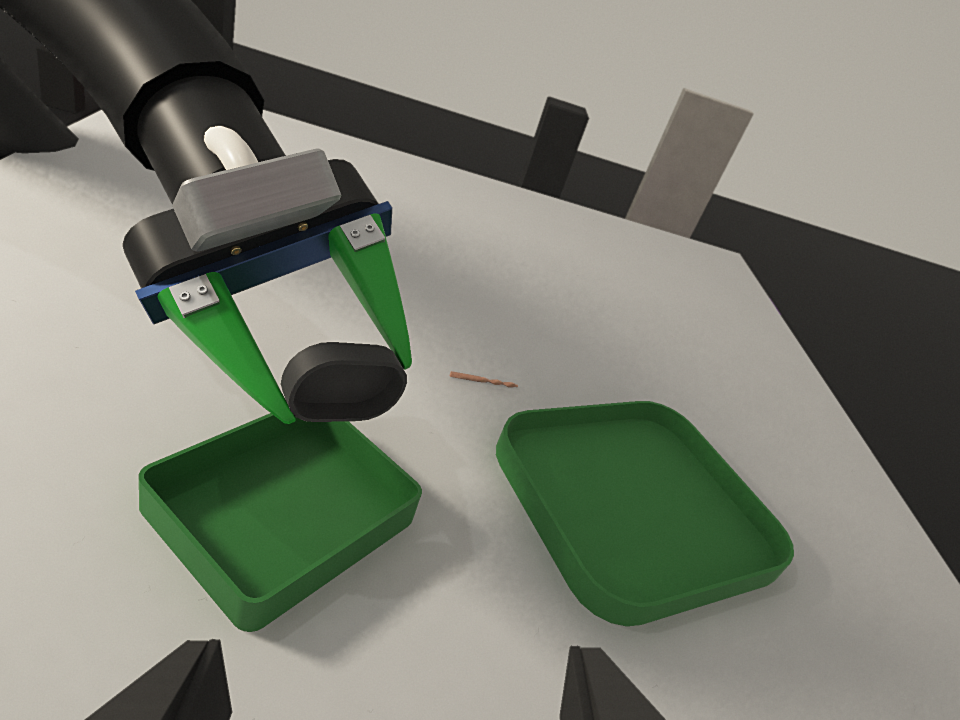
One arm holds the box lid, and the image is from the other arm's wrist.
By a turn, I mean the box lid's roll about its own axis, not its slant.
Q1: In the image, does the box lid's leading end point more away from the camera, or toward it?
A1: Toward
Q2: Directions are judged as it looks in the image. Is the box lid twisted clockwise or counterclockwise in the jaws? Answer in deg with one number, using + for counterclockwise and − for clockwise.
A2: -30
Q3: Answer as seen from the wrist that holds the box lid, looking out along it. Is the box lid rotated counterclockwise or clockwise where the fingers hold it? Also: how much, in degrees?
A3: Counterclockwise, 30°
